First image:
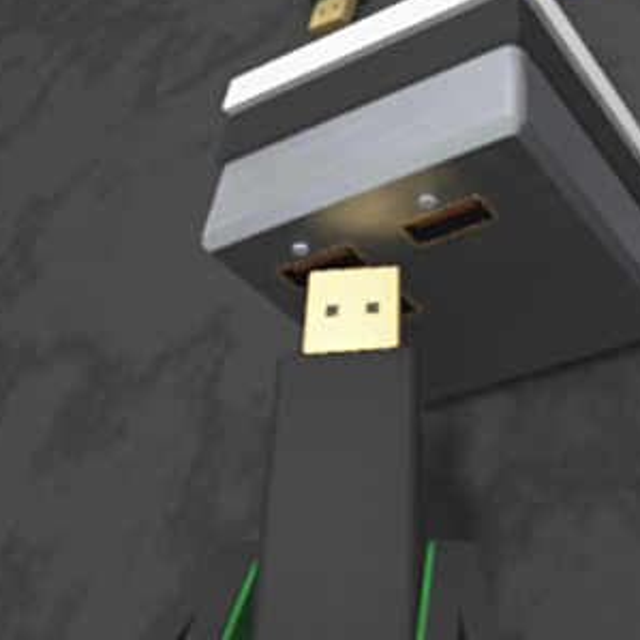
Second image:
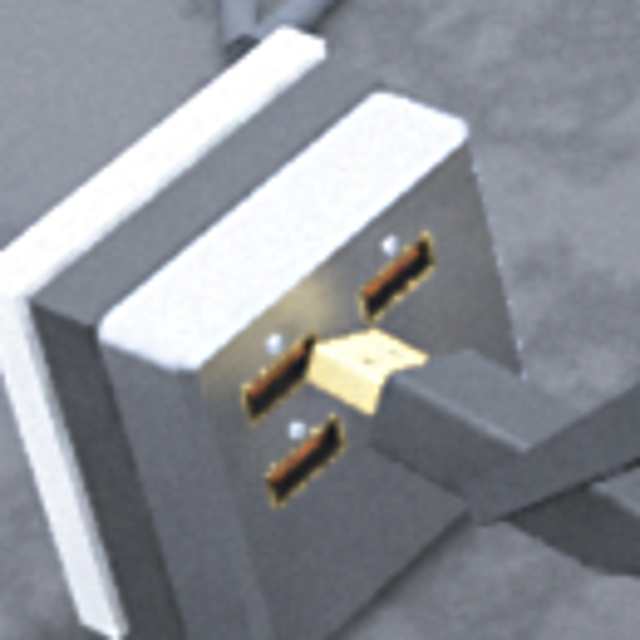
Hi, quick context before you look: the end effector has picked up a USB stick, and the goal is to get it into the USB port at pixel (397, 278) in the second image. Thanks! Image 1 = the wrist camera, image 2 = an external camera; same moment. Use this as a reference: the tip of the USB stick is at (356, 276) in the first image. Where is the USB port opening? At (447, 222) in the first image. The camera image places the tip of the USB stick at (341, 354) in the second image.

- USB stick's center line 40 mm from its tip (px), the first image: (339, 634)
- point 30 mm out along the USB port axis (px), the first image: (435, 449)
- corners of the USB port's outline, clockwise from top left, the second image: (360, 292), (426, 235), (433, 265), (368, 322)
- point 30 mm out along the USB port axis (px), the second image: (581, 351)
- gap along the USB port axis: 3.7 mm
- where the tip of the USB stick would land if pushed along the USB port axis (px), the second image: (318, 345)
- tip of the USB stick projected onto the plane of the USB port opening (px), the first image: (359, 253)

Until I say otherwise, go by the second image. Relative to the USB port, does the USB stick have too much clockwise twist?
Yes.

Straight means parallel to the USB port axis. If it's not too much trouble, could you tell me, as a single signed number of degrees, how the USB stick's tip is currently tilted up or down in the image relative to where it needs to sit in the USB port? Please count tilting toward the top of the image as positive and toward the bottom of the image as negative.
+5°

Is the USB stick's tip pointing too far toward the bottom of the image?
No

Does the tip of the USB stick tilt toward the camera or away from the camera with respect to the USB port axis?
toward

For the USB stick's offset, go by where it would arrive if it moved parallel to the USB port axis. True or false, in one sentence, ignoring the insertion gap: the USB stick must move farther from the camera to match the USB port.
True, it must move farther from the camera.

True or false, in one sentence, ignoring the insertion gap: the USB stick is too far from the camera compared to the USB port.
False, it is not too far from the camera.

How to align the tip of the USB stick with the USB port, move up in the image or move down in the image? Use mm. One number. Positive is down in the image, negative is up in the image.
-11.2

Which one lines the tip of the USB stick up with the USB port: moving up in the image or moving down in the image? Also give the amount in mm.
up, 11.2 mm
